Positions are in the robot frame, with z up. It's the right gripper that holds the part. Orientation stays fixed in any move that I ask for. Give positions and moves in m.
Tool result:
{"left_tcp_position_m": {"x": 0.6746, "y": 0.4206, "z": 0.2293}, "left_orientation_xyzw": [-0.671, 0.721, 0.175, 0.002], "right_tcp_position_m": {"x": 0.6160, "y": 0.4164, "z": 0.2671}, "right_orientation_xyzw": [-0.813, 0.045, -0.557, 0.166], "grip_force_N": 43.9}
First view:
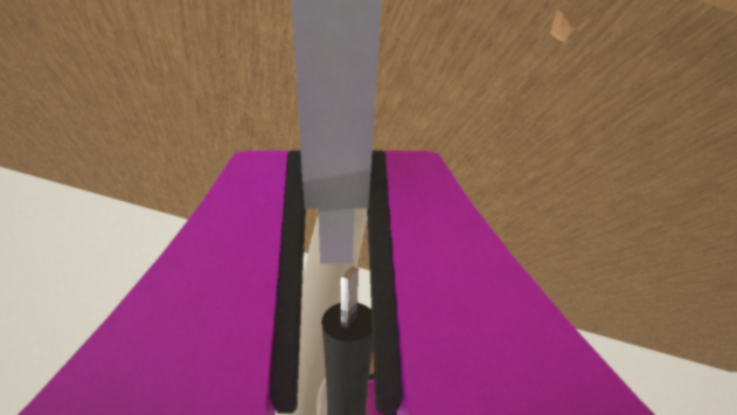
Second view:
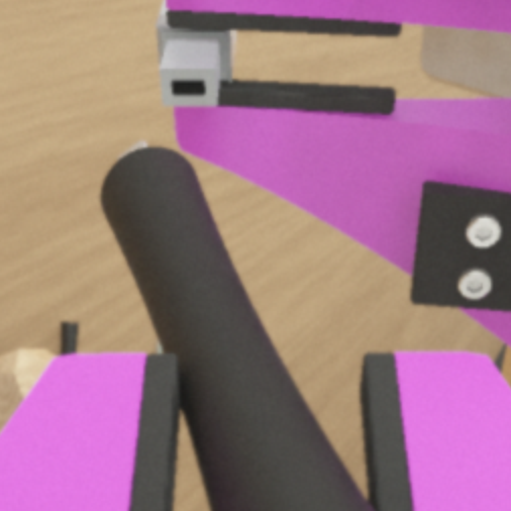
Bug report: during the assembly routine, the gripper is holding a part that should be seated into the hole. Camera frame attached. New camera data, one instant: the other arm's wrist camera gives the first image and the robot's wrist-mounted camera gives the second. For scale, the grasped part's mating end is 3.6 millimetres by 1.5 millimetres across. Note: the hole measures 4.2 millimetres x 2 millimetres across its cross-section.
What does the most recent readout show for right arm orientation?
[-0.813, 0.045, -0.557, 0.166]

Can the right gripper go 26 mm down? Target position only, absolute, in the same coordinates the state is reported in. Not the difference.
{"x": 0.6160, "y": 0.4164, "z": 0.2411}
